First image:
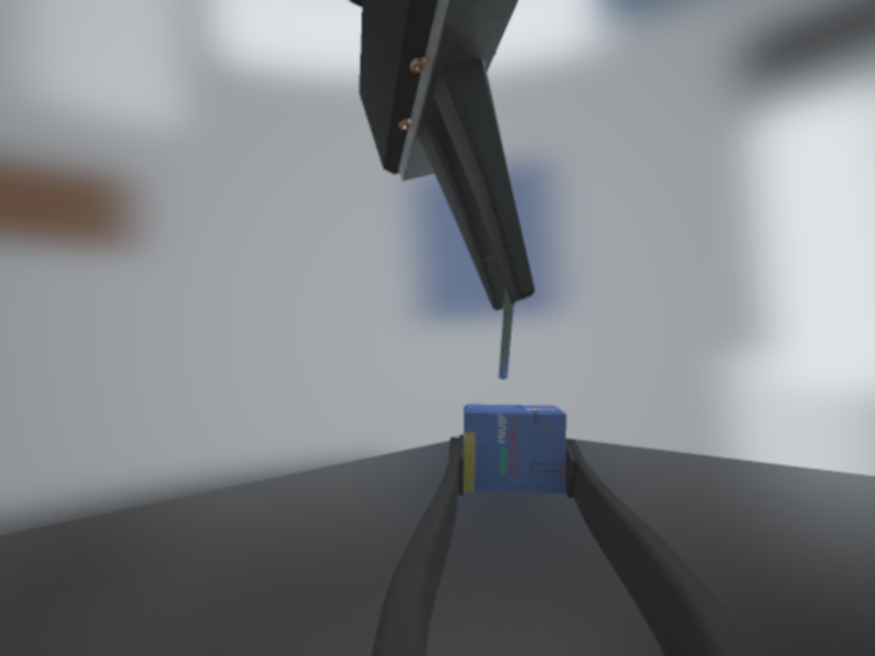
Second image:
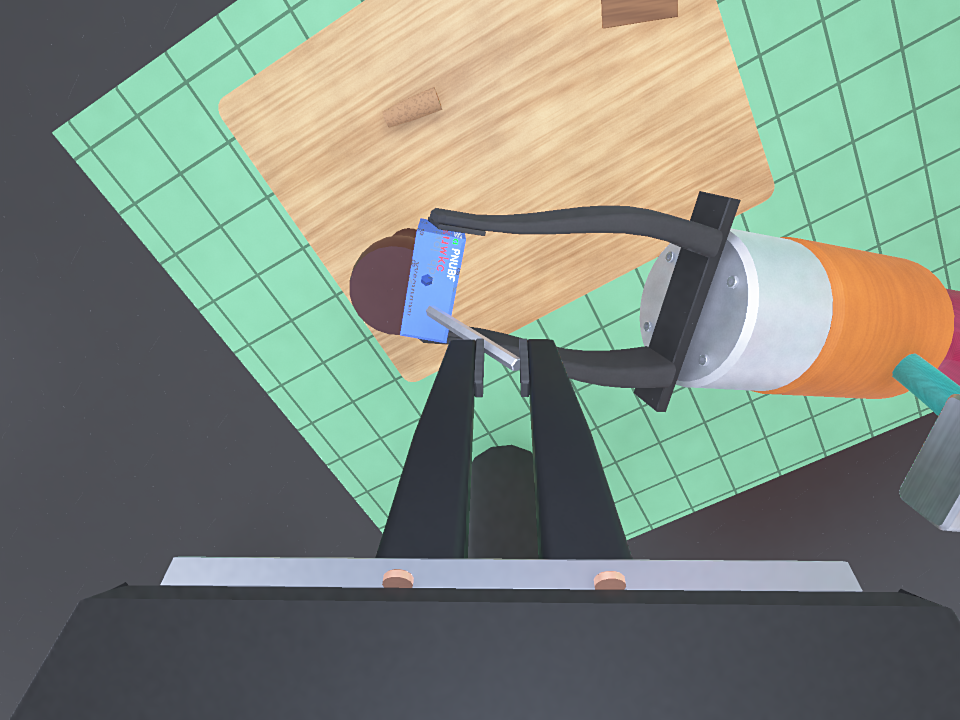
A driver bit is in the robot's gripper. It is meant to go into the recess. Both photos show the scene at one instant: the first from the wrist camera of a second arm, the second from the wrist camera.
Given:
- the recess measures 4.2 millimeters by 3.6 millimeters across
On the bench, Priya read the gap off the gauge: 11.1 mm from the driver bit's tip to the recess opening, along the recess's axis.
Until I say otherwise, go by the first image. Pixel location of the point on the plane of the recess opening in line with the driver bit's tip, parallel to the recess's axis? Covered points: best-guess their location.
(502,406)
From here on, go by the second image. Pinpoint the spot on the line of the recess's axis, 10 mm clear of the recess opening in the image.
(425,287)
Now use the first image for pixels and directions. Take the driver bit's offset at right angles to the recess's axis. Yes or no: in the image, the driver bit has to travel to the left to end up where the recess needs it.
No
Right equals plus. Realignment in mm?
6 mm
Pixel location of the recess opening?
(519,406)
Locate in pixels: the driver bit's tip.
(502,377)
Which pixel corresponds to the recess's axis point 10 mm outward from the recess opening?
(519,379)
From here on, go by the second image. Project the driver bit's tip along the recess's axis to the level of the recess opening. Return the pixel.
(431,300)
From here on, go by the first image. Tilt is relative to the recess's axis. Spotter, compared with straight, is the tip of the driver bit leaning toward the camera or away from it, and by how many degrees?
Away from the camera, 34°
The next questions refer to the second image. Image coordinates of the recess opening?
(426,280)
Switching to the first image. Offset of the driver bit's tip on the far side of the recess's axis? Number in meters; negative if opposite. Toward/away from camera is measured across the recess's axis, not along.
-0.003
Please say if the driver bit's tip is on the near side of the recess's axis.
Yes
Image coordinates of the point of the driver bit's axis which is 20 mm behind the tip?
(506,332)
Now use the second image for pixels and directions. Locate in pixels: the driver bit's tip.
(430,310)
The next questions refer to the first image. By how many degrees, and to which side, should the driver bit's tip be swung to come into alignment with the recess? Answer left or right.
4 degrees, right
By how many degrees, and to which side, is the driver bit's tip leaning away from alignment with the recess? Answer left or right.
4 degrees, left
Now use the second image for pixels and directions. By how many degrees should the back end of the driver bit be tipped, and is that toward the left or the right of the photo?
33°, toward the left.
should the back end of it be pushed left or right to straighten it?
left
